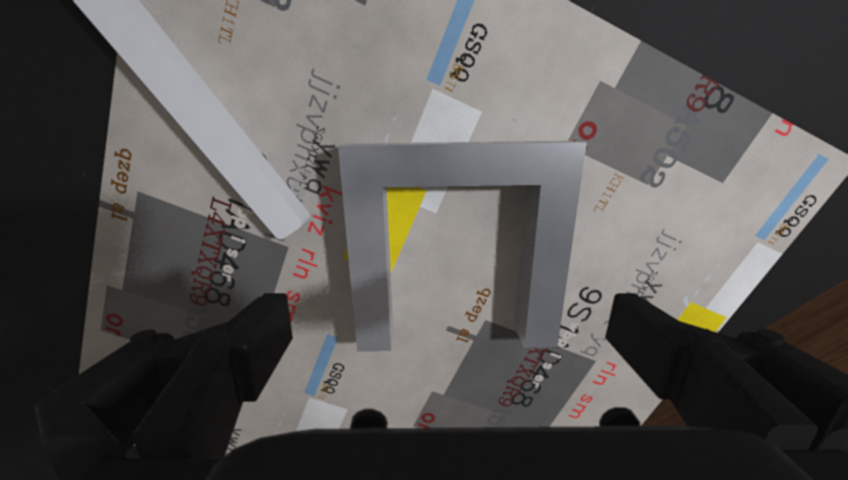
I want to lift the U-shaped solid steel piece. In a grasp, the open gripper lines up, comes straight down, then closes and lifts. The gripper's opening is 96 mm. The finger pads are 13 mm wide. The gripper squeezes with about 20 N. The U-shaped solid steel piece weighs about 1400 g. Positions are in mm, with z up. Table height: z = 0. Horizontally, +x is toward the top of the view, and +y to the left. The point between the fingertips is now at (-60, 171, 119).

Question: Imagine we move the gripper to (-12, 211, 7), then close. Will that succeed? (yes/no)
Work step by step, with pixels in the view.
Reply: Open fingertips: (279, 135) and (448, 137)
Their height above the table: 7 mm
Way in: a finger hits the U-shaped solid steel piece at (451, 153).
Answer: no

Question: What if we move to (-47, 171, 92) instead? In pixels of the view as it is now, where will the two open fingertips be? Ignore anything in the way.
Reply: (312, 245) and (574, 246)

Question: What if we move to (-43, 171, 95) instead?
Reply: (308, 235) and (580, 236)
